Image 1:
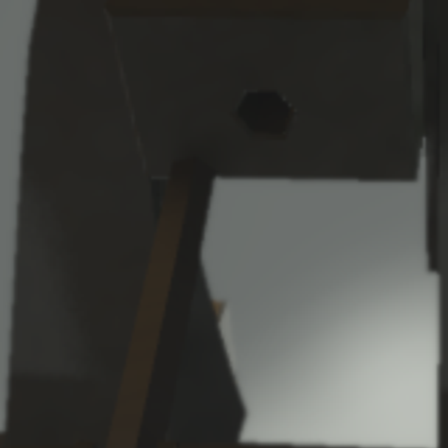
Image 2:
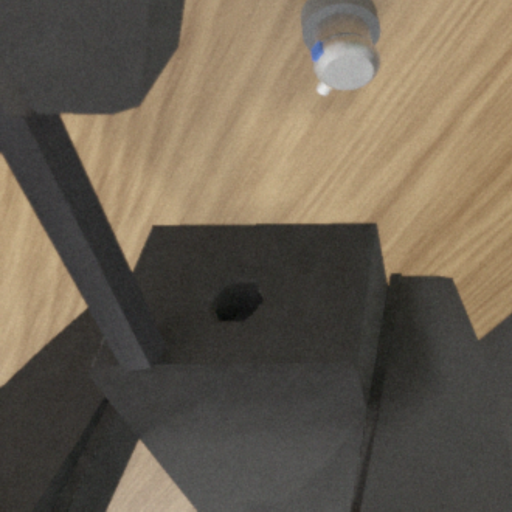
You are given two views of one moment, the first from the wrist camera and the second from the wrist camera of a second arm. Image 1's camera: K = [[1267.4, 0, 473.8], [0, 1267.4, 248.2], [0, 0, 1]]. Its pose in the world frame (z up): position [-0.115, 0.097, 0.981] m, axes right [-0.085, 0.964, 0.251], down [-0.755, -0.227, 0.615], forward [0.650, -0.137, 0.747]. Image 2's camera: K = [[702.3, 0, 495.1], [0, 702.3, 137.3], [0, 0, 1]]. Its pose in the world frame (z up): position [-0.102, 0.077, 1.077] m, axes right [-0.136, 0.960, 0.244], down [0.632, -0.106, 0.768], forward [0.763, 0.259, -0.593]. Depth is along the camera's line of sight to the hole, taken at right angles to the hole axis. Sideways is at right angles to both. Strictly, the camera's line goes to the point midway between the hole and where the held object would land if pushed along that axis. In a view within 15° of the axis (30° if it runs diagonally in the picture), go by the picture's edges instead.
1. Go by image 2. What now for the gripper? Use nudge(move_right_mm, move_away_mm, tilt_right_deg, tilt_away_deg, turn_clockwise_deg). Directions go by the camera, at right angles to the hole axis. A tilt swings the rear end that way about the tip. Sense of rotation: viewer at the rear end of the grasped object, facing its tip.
nudge(8.5, 0.5, -4, 3, 11)
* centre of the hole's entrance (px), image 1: (264, 115)
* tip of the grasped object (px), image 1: (193, 173)
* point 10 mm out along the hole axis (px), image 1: (241, 197)
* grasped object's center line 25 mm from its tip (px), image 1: (143, 410)
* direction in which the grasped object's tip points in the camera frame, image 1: [-0.03, -0.67, 0.74]
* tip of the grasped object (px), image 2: (141, 352)
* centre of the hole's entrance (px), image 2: (236, 299)
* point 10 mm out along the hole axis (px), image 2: (206, 229)
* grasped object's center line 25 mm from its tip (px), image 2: (32, 138)
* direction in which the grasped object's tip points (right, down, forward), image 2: [-0.08, 0.72, 0.68]
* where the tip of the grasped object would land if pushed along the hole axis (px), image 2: (144, 356)
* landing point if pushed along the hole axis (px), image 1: (194, 169)
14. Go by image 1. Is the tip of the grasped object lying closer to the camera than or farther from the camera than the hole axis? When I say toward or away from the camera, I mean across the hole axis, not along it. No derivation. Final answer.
farther
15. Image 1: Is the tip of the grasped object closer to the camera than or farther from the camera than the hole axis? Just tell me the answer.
farther
